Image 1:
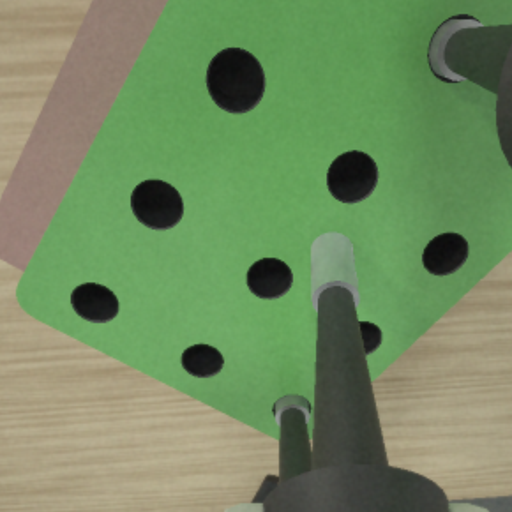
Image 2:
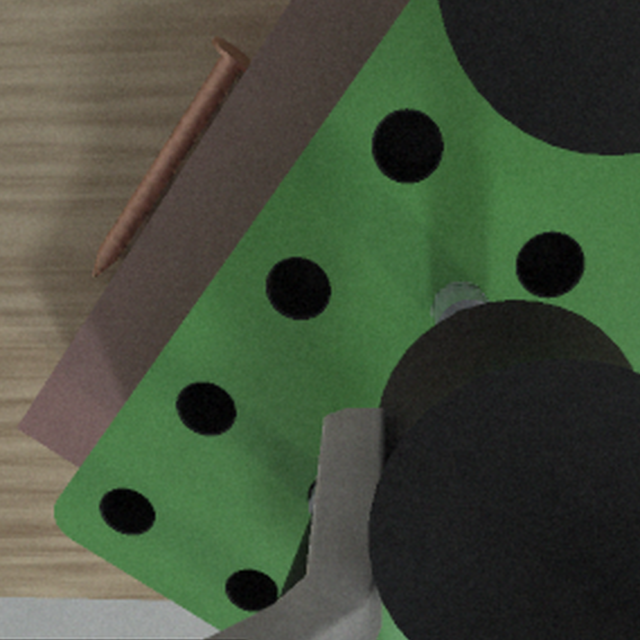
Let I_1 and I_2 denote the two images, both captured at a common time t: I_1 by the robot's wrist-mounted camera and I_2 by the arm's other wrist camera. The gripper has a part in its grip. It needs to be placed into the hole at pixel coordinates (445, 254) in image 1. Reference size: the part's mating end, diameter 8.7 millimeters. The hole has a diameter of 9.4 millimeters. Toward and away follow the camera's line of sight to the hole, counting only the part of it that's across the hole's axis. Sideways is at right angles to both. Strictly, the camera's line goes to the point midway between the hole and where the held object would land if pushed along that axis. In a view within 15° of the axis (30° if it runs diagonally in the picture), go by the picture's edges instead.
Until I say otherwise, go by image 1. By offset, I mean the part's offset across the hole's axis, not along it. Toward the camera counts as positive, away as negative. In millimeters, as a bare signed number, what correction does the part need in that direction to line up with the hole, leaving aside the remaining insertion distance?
-14.9

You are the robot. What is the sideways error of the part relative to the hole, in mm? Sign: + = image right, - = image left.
-20.0 mm

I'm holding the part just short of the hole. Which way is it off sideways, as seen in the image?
Left.

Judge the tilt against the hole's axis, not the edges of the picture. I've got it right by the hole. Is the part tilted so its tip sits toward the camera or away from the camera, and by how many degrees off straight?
Tip toward the camera, 6.2°

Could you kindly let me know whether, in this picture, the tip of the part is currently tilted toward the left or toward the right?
The tip is tilted toward the right.

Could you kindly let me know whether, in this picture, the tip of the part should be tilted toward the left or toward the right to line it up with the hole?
The tip should be tilted toward the left.

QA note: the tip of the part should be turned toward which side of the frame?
Left
